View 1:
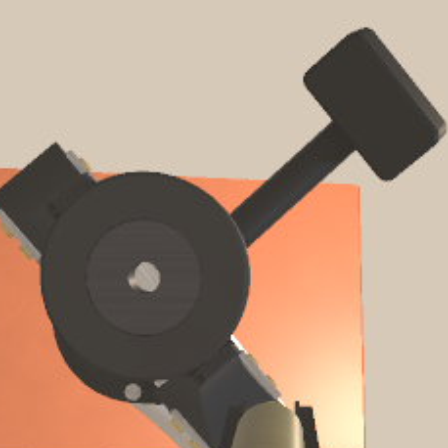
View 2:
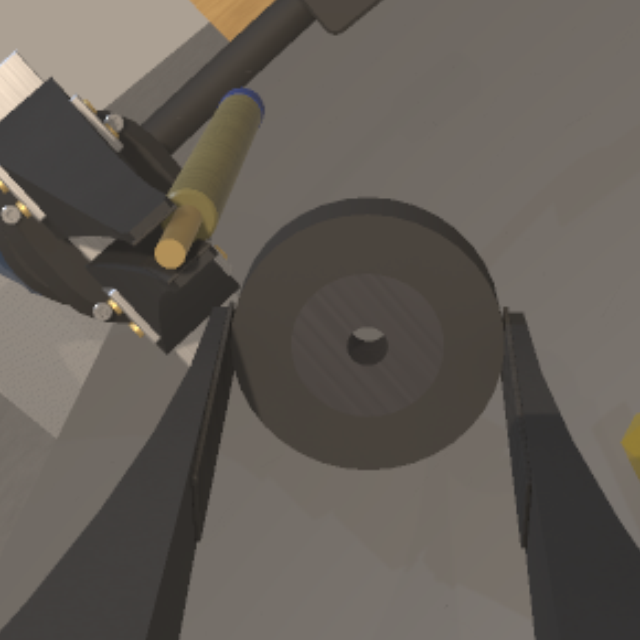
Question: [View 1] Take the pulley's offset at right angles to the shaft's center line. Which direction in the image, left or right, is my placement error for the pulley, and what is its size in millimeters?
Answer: Left, 24.5 mm

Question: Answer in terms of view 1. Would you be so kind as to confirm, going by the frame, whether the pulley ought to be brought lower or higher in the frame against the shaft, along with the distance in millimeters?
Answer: Lower, 23.4 mm

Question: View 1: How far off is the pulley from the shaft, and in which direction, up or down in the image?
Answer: 23.4 mm up
